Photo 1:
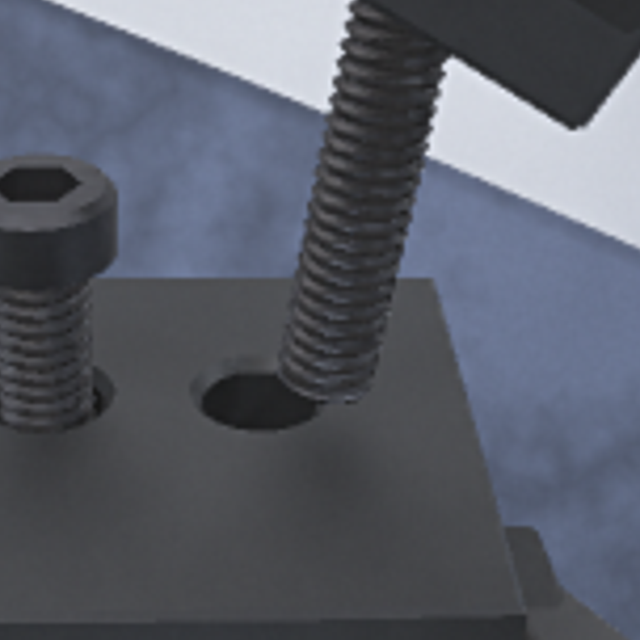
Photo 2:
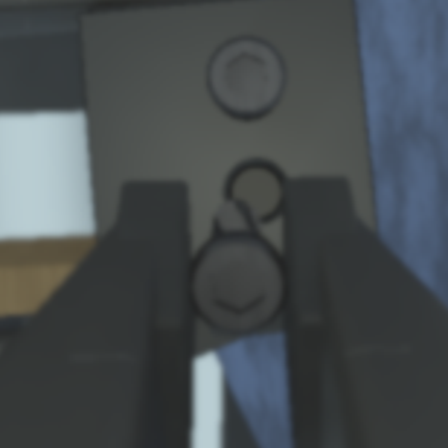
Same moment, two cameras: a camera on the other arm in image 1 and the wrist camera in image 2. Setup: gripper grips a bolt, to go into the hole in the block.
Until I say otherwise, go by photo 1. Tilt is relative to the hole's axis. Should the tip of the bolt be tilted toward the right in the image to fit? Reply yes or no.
yes
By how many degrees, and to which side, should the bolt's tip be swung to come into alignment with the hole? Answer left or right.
8 degrees, right
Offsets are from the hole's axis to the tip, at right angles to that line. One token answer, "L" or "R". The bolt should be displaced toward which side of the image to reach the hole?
L
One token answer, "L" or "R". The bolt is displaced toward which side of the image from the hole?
R
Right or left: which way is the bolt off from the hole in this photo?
It's off to the right.
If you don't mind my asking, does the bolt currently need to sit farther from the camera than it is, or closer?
farther
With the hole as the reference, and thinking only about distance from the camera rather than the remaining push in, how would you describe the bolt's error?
Closer to the camera than the target
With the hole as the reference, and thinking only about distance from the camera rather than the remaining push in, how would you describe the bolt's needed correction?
Further from the camera
